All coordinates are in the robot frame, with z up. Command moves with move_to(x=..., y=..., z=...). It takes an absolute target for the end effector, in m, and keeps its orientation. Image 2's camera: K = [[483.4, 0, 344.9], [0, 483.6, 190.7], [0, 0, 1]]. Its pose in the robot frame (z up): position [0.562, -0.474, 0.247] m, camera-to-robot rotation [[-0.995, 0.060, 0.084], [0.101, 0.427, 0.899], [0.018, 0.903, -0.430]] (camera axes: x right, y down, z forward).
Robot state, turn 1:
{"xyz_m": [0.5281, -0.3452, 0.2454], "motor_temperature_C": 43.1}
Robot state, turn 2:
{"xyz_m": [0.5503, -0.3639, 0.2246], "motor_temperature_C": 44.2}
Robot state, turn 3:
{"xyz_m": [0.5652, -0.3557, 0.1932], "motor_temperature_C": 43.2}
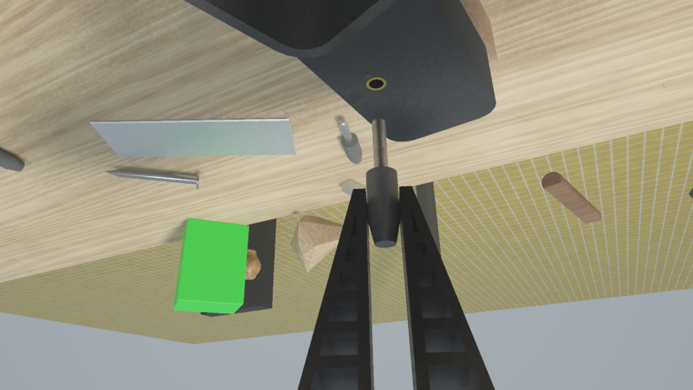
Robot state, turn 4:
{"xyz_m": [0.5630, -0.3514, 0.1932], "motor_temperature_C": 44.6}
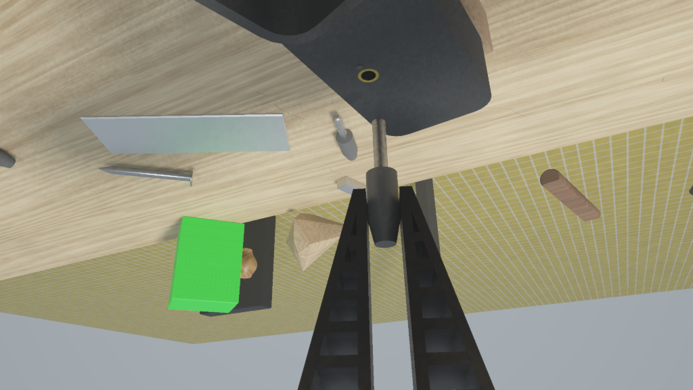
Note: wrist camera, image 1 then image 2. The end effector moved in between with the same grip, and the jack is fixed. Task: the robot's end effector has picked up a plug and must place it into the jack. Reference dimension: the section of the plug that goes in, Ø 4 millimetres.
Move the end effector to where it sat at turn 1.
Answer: move_to(x=0.5281, y=-0.3452, z=0.2454)
